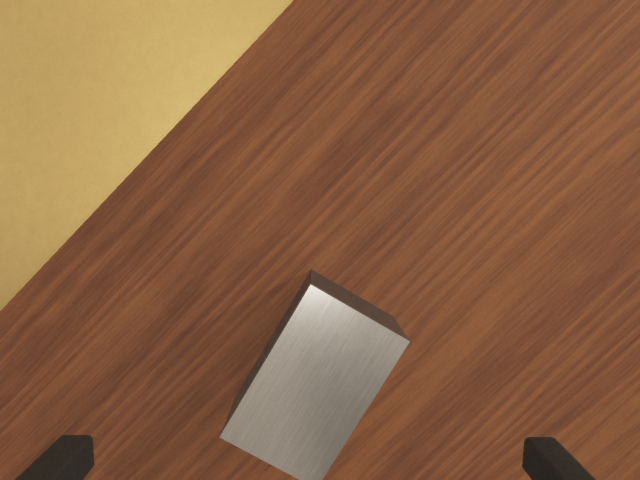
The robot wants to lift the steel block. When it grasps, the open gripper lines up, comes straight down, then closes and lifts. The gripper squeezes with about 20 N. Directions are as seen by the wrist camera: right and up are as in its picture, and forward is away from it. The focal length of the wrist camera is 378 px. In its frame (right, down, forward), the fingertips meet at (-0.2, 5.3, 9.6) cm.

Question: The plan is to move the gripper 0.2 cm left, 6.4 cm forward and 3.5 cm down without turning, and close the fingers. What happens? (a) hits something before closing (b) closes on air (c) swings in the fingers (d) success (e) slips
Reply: e
